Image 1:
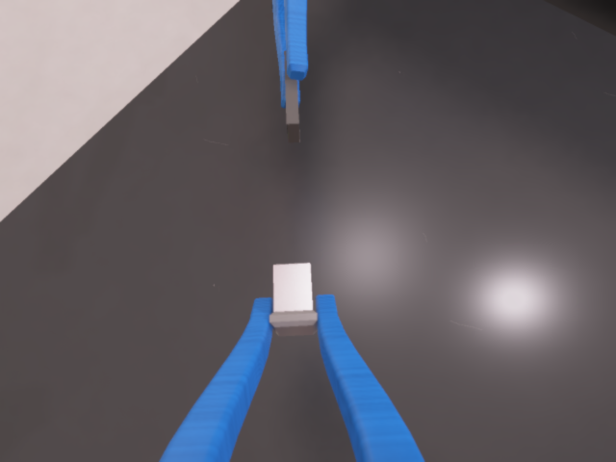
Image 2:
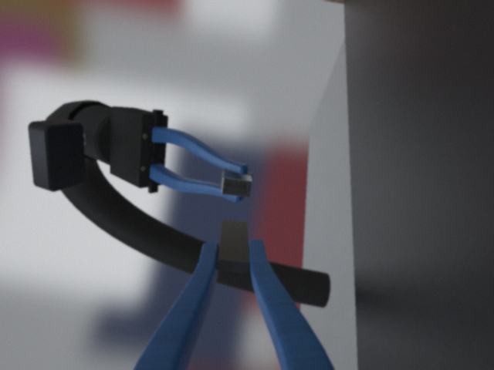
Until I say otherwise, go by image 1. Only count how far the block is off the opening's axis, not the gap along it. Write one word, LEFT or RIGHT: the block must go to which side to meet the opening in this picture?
LEFT

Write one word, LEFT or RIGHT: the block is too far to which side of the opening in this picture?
RIGHT
